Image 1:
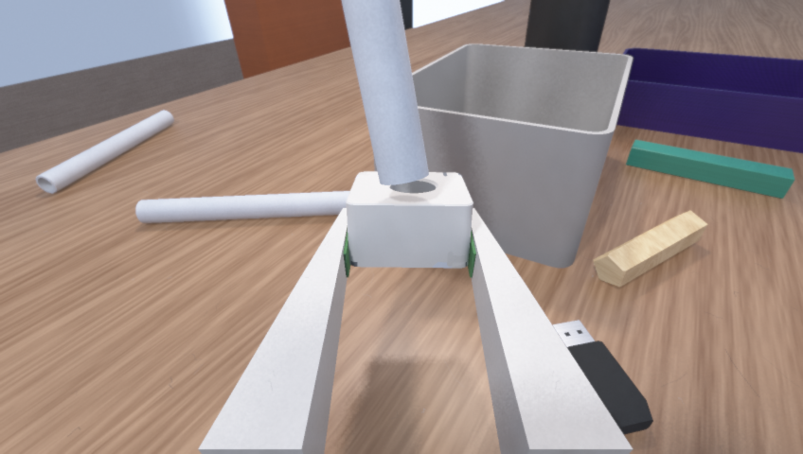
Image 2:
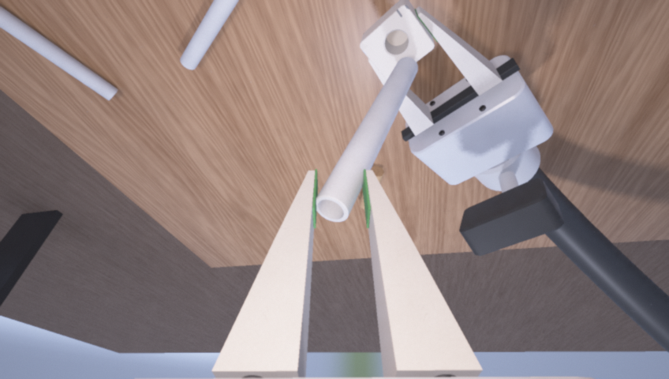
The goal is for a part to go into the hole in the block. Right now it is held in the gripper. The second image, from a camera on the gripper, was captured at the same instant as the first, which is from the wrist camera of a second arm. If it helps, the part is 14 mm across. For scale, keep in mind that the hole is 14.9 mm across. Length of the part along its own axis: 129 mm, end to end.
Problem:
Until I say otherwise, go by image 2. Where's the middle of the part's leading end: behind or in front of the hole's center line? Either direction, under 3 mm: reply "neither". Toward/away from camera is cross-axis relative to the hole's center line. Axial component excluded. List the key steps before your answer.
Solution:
Image 2: leading end at (406, 67), hole at (396, 43)
Image 1: leading end at (404, 178), hole at (412, 184)
Let g be the gap along the axis, d the offset away from image 2's camera, and s the offset to the right in image 2
s ≈ 6.9 mm
In image 2 it looks 14.4 mm out along the axis: 0.3 g + 0.95 d - 0.05 s = 14.4
In image 1 it looks 1.8 mm out along the axis: 0.95 g - 0.25 d - 0.18 s = 1.8
Solving: g = 6.7 mm, d = 13.4 mm
Answer: behind
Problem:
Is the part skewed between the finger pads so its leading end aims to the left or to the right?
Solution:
right
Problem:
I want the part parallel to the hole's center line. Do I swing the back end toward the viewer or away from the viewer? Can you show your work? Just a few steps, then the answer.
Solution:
Leading end at (406, 67)
50 mm back along its center line: (386, 106)
If it were straight, that would be at (406, 104)
The difference has a component of 2.8 px away from the viewer
At about 1.73 px/mm, that's 2.8 / 1.73 = 1.6 mm
Its back end leans asin(1.6 / 50) = 2° that way, so its leading end points toward the viewer
Answer: toward
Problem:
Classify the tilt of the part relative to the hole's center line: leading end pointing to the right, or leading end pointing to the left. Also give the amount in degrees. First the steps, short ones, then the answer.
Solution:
Leading end at (406, 67)
50 mm back along its center line: (386, 106)
If it were straight, that would be at (406, 104)
The difference has a component of 20.8 px to the left
At about 1.91 px/mm, that's 20.8 / 1.91 = 10.9 mm
Its back end leans asin(10.9 / 50) = 13° that way, so its leading end points to the right
Answer: 13° right
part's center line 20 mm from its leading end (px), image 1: (390, 105)
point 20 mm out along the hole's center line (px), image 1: (413, 121)
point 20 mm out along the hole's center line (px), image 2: (395, 54)
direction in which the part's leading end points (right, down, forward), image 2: [0.37, -0.66, 0.65]
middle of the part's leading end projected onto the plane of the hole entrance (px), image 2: (406, 64)
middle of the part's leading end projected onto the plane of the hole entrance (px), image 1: (404, 200)
